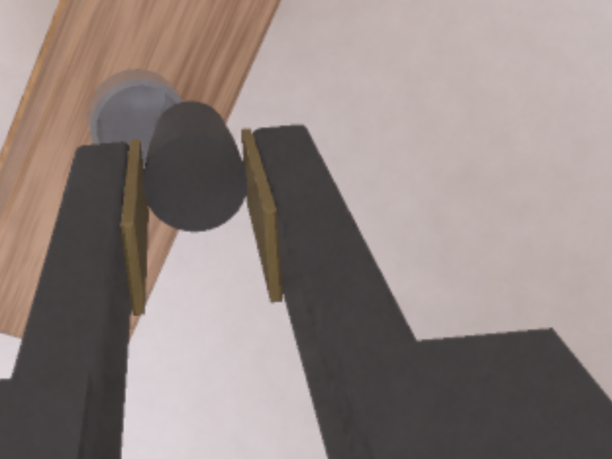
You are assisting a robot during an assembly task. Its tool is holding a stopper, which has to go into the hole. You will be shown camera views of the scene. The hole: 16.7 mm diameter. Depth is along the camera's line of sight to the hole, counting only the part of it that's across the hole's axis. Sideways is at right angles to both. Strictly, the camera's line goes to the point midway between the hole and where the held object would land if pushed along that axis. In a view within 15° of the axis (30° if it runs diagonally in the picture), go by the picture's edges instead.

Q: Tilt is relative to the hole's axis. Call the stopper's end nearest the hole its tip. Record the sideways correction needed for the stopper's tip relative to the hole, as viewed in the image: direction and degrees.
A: Left, 8°
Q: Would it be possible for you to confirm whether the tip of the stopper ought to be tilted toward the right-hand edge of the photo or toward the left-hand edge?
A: It ought to be tilted toward the left-hand edge.
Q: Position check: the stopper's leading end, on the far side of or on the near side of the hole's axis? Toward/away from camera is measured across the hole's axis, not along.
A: Far side
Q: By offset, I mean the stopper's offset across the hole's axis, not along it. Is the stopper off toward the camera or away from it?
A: away
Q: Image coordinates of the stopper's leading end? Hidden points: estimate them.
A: [190, 136]
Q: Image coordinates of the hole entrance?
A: [140, 127]
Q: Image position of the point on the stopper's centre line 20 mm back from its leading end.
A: [194, 174]
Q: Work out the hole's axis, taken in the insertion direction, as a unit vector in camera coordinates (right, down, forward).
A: [-0.15, -0.27, 0.95]
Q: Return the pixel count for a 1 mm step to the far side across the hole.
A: 5.0
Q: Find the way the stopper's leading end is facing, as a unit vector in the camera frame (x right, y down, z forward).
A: [-0.01, -0.30, 0.95]
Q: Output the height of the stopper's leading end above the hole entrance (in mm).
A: 1.1 mm
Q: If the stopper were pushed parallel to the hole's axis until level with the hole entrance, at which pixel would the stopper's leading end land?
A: [189, 134]
